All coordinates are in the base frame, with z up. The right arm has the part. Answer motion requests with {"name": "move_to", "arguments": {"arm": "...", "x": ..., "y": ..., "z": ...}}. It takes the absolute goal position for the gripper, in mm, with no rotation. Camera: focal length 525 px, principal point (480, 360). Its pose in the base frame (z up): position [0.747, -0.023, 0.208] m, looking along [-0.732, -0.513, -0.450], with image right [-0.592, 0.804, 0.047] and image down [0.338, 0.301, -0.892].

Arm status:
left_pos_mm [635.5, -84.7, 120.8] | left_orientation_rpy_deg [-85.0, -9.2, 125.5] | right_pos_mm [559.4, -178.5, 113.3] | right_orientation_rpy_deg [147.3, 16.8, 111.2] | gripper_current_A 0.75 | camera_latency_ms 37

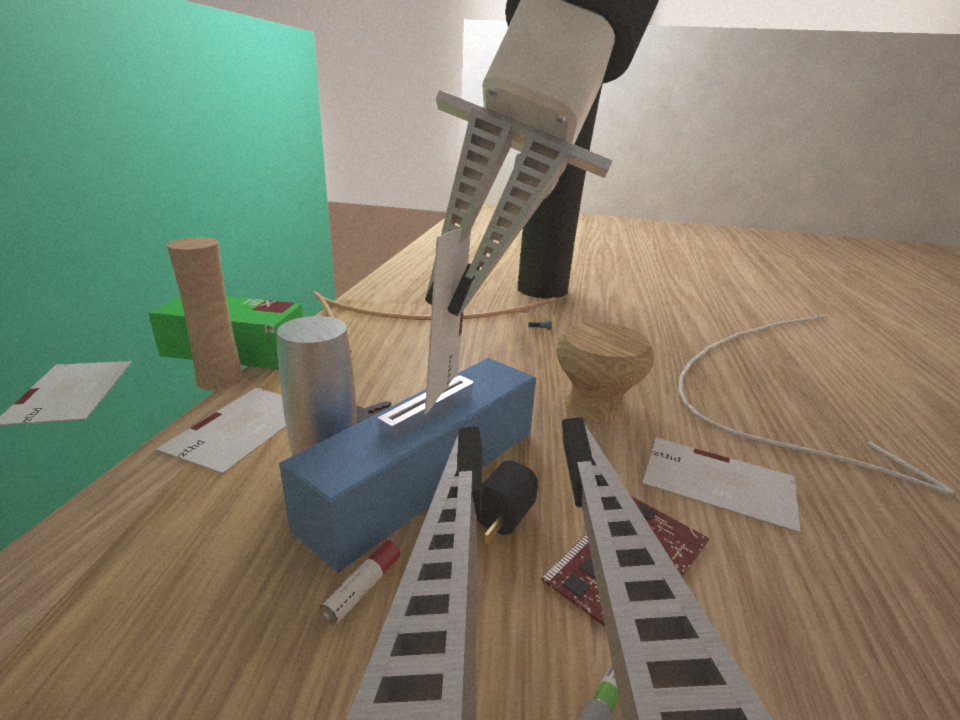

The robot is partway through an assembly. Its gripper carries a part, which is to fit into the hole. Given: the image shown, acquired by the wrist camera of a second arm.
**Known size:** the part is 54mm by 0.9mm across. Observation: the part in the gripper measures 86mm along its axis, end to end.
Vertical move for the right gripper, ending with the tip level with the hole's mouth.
{"name": "move_to", "arguments": {"arm": "right", "x": 559.4, "y": -178.5, "z": 103.6}}

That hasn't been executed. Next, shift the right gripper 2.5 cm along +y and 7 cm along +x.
{"name": "move_to", "arguments": {"arm": "right", "x": 629.4, "y": -153.5, "z": 113.3}}
